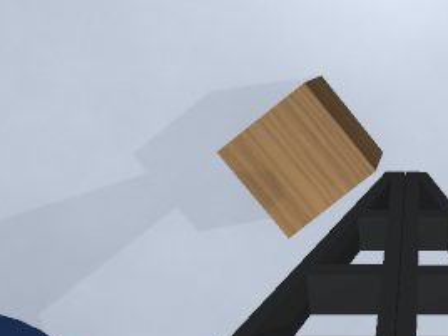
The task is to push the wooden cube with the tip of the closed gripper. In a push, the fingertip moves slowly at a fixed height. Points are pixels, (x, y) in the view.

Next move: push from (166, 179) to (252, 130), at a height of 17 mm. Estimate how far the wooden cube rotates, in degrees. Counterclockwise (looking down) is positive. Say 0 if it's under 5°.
-22
